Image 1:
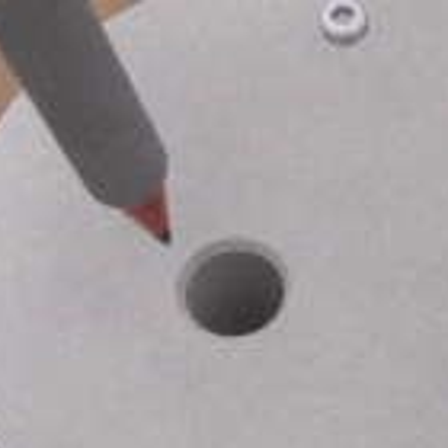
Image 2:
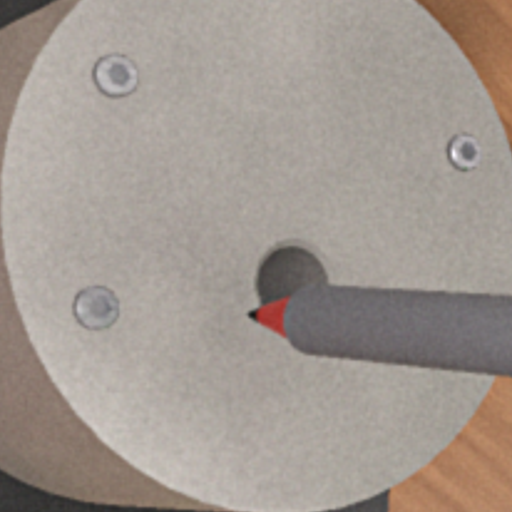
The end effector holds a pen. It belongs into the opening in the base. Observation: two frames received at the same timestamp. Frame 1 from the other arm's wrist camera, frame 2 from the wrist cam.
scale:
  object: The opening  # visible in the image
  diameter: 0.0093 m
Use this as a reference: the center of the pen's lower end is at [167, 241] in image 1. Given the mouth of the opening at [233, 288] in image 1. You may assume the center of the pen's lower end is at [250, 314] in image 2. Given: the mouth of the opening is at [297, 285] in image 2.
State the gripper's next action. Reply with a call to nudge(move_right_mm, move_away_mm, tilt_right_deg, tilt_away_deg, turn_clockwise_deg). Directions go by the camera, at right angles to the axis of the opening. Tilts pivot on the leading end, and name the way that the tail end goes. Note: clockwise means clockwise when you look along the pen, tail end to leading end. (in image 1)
nudge(4.3, -6.1, 5, 5, 0)
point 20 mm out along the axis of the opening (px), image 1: [184, 138]
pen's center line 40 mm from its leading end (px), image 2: [483, 333]
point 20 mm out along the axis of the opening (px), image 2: [392, 272]
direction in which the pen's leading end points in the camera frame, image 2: [-0.72, -0.06, 0.69]
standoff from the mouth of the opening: 1.1 mm
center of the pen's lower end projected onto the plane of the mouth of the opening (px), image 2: [245, 315]
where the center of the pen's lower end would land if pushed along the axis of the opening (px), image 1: [170, 249]
